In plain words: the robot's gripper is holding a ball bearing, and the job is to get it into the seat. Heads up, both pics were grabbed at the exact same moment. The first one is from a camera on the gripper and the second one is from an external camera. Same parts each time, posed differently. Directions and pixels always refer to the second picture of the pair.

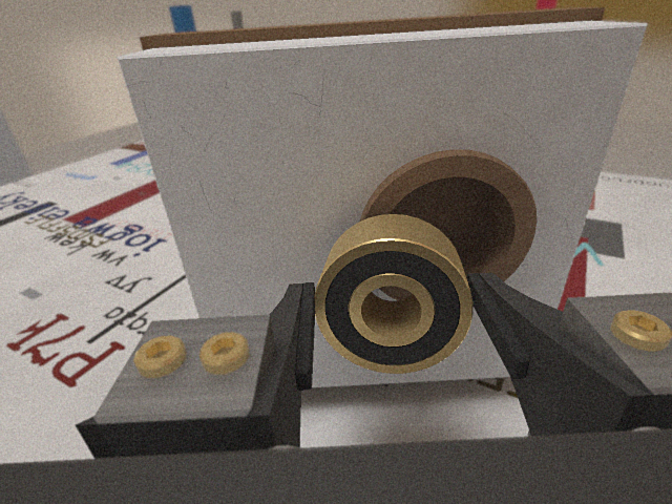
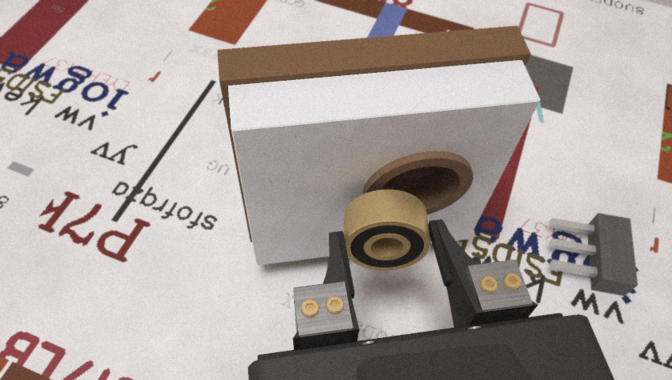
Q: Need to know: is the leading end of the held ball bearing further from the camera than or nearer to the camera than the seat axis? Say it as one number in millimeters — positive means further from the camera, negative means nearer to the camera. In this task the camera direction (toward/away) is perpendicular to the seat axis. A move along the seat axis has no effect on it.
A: 1.9
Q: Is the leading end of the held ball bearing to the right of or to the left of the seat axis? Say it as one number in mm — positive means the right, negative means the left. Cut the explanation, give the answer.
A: -15.3
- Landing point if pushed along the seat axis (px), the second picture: (381, 202)
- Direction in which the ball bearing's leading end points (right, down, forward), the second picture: [0.00, -0.76, 0.65]

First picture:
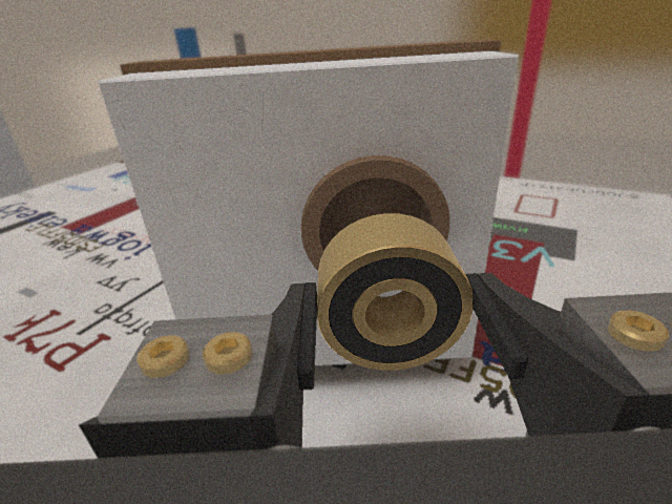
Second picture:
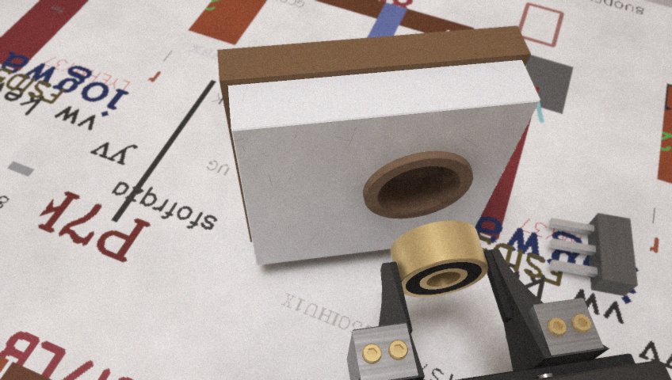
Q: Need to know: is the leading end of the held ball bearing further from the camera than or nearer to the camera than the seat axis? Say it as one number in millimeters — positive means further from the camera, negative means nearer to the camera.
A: 0.0
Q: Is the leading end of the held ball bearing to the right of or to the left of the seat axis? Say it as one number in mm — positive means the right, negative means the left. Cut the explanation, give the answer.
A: 0.0
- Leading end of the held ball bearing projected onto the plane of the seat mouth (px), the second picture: (418, 190)
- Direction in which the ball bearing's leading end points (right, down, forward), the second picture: [-0.15, -0.84, 0.52]

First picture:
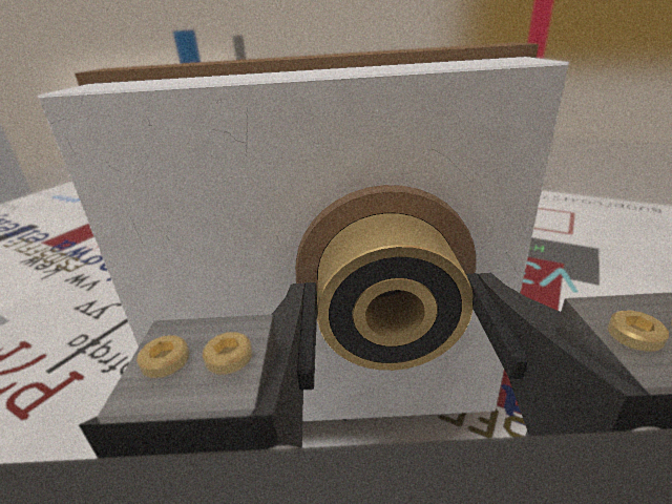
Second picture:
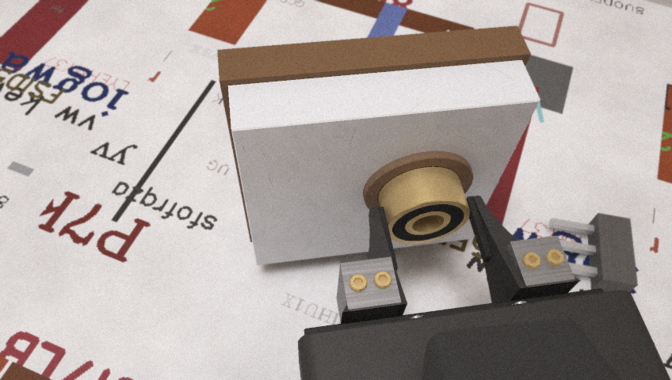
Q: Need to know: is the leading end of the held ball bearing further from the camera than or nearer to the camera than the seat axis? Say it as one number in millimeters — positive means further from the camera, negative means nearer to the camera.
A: -0.1
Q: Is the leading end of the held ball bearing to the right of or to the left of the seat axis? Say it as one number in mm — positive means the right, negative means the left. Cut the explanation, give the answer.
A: 0.0
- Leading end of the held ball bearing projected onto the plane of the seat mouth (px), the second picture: (418, 190)
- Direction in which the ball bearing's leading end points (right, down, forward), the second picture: [-0.15, -0.84, 0.52]

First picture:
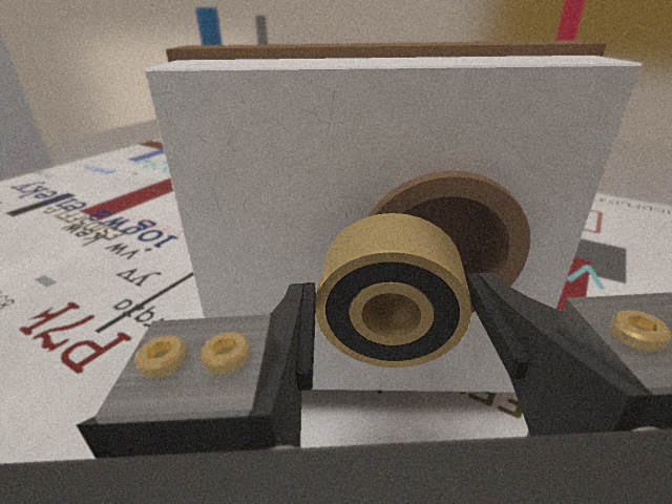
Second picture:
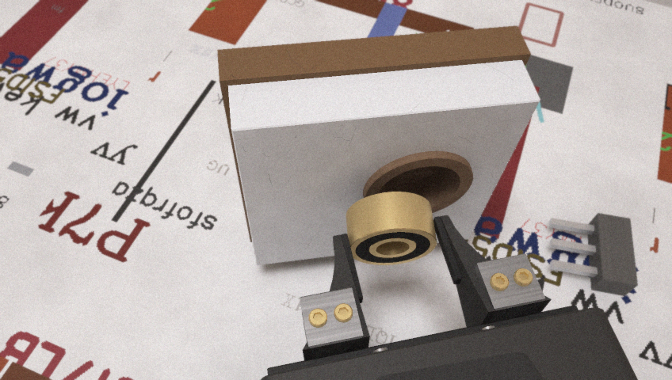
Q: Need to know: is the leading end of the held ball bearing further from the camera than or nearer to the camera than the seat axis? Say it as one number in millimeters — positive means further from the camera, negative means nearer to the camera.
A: -4.0
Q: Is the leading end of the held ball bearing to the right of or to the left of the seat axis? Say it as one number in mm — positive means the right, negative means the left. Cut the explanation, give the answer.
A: -13.5
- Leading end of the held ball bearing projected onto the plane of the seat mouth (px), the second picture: (383, 194)
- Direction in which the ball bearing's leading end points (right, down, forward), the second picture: [-0.06, -0.87, 0.49]

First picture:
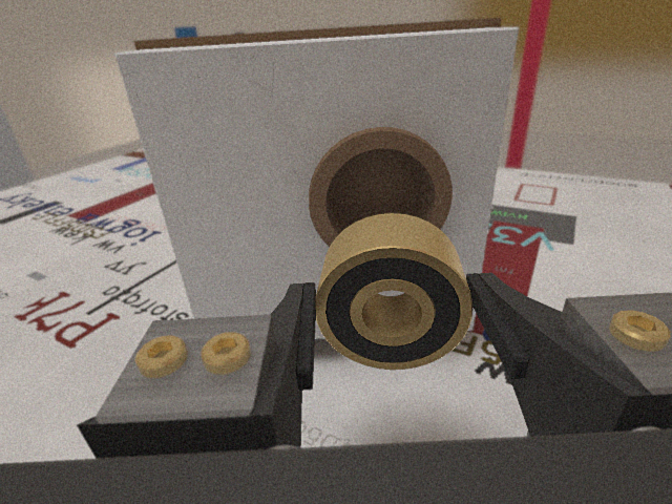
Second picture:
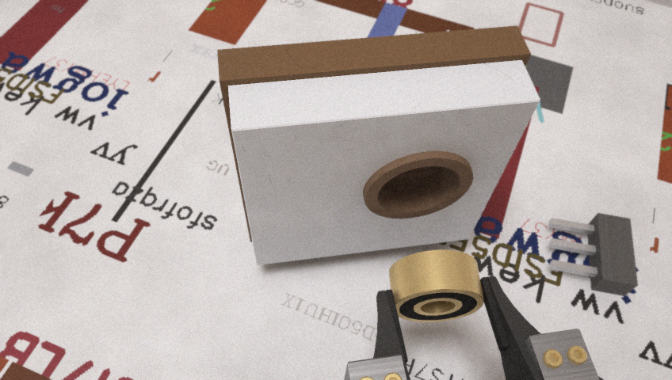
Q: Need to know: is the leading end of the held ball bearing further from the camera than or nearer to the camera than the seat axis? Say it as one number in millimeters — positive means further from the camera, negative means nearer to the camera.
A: 5.0
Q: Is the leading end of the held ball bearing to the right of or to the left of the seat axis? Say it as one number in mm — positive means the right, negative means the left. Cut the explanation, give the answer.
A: -2.8
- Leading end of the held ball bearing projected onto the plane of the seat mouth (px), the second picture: (413, 198)
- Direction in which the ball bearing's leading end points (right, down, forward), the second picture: [-0.03, -0.85, 0.53]
